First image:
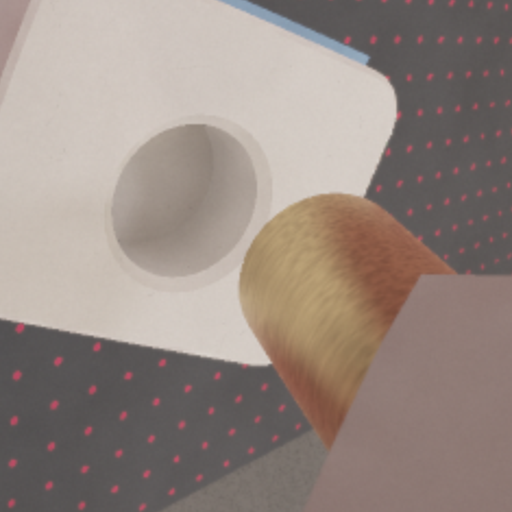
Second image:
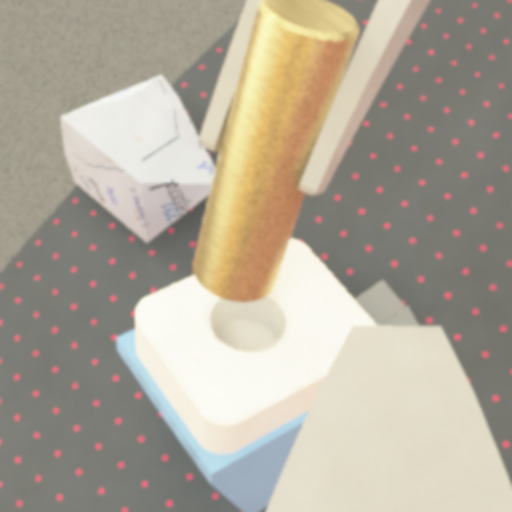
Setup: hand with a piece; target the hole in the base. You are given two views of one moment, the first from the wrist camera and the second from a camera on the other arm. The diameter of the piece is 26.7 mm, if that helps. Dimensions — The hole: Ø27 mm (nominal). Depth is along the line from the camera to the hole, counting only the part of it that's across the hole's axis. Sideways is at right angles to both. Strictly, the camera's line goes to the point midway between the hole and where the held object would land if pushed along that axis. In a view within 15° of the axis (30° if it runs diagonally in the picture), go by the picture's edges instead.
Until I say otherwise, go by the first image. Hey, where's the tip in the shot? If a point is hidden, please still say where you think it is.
[322, 275]

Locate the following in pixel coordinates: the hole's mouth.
[191, 205]

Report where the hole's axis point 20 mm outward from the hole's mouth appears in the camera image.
[245, 247]

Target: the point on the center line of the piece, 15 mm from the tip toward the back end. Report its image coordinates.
[359, 318]

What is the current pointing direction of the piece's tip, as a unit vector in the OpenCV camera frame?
[-0.46, -0.44, 0.77]

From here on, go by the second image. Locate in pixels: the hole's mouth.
[248, 316]

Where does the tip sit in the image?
[233, 276]

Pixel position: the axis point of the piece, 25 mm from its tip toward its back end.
[251, 213]

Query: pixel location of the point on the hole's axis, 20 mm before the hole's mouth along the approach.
[254, 280]

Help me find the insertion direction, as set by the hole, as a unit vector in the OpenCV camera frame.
[-0.24, 0.58, 0.78]

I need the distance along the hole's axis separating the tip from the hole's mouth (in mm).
28.1

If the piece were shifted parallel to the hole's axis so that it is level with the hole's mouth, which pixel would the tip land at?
[227, 329]

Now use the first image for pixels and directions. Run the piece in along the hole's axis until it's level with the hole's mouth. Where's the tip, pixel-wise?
[237, 215]

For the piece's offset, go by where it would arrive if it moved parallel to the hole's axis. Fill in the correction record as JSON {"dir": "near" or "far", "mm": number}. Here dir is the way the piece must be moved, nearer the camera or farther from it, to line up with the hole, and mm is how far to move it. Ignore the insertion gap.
{"dir": "near", "mm": 8.7}

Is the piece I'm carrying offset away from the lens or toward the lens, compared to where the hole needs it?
It's offset away from the lens.

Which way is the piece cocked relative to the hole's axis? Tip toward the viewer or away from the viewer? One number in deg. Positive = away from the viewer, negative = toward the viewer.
9

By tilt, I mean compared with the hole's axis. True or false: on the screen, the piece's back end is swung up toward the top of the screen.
False

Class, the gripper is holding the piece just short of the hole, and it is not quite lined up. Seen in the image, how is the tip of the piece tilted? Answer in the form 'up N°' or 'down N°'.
up 8°
